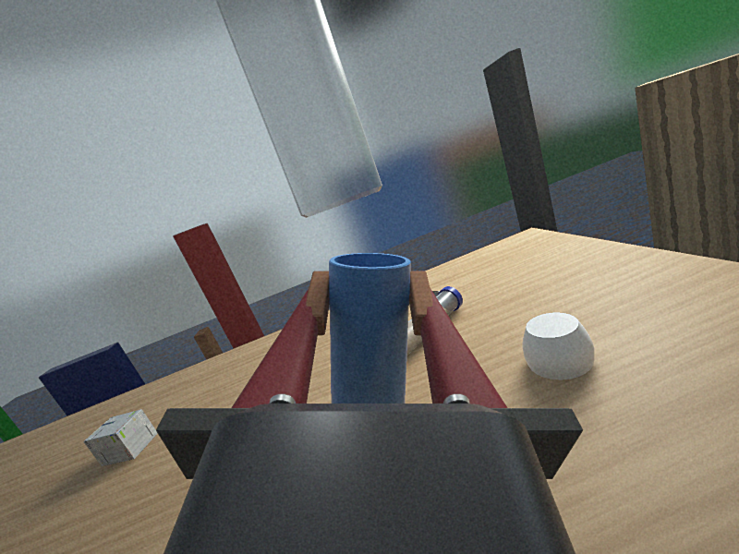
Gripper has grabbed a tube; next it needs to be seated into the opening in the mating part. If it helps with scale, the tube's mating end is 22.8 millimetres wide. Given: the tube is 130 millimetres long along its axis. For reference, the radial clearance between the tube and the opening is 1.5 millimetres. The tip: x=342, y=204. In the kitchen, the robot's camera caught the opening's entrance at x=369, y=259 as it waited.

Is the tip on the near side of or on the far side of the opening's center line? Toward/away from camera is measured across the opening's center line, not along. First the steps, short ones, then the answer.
Tip at x=342, y=204, opening at x=369, y=259
Gap along the axis ≈ 20.5 mm
Pushed straight in, it lands at x=343, y=279
Its miss has a component of 19.6 px to the near side
Scale that way ≈ 0.66 px/mm
Offset = 19.6 / 0.66 = 29.7 mm
=> Near side
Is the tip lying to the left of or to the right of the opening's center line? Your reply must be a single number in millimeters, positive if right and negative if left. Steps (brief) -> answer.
Tip at x=342, y=204, opening at x=369, y=259
Gap along the axis ≈ 20.5 mm
Pushed straight in, it lands at x=343, y=279
Its miss has a component of 26.0 px left
Scale that way ≈ 3.12 px/mm
Offset = 26.0 / 3.12 = 8.3 mm
=> -8.3
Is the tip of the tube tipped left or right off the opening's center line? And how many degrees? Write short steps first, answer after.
Tip at x=342, y=204
30 mm back along its center line: x=299, y=87
If it were straight, that would be at x=342, y=79
The difference has a component of 42.7 px left
At about 4.09 px/mm, that's 42.7 / 4.09 = 10.4 mm
Its tail end leans asin(10.4 / 30) = 20° that way, so its tip points right
=> Right, 20°
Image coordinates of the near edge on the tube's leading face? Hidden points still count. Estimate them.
x=340, y=205
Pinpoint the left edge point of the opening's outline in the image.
x=334, y=259
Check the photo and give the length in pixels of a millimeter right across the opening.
2.8
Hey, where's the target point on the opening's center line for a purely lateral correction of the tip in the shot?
x=370, y=201
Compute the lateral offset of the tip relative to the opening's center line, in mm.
30.8 mm
